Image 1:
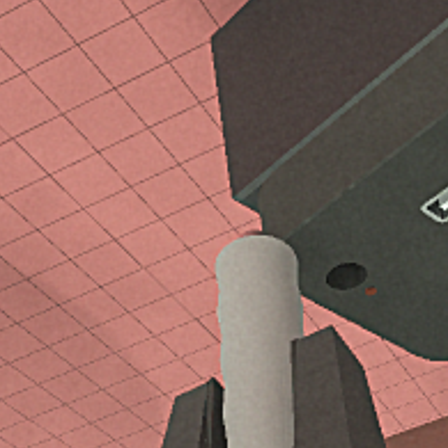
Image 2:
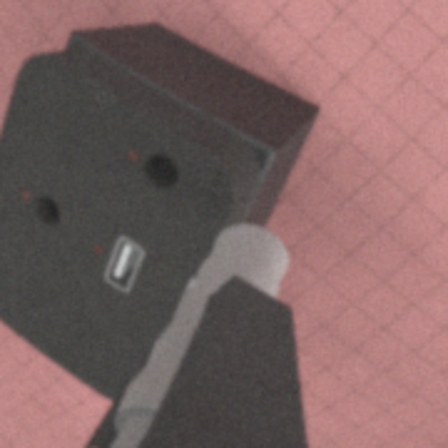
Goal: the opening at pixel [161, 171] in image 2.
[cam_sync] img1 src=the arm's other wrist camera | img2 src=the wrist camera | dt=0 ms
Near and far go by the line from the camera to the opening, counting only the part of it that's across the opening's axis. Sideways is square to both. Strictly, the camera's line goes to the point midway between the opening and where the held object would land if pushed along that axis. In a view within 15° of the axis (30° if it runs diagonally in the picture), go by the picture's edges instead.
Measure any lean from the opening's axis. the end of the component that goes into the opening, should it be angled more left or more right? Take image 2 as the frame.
right

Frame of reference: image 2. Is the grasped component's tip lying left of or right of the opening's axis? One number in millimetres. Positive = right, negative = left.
21.7

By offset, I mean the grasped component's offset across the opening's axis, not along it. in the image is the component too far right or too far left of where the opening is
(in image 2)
too far right
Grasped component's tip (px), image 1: [254, 242]
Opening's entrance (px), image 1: [346, 276]
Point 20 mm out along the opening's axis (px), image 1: [365, 368]
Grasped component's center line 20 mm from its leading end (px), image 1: [262, 331]
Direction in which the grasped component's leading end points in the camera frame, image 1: [-0.10, -0.72, 0.69]
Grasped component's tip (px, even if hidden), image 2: [258, 239]
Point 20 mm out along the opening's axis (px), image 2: [107, 203]
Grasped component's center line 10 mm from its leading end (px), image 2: [245, 267]
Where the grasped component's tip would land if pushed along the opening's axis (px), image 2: [265, 229]
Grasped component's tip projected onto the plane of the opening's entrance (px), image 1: [251, 222]

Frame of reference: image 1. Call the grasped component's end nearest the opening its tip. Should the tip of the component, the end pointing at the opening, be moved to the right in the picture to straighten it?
No

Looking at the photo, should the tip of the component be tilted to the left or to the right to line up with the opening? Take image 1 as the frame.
To the left.

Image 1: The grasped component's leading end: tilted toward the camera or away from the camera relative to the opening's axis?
Away

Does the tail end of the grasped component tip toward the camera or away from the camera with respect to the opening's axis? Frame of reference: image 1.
Toward
